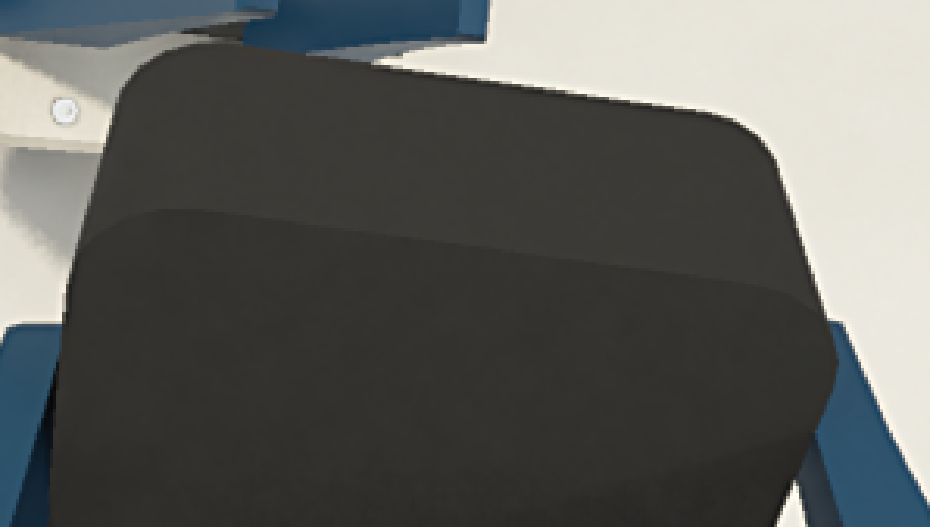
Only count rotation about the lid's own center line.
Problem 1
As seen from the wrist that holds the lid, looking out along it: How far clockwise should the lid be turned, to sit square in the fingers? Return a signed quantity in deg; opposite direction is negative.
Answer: -10
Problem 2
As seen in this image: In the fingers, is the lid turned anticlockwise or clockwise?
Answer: clockwise
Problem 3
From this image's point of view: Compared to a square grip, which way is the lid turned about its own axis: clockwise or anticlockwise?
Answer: clockwise
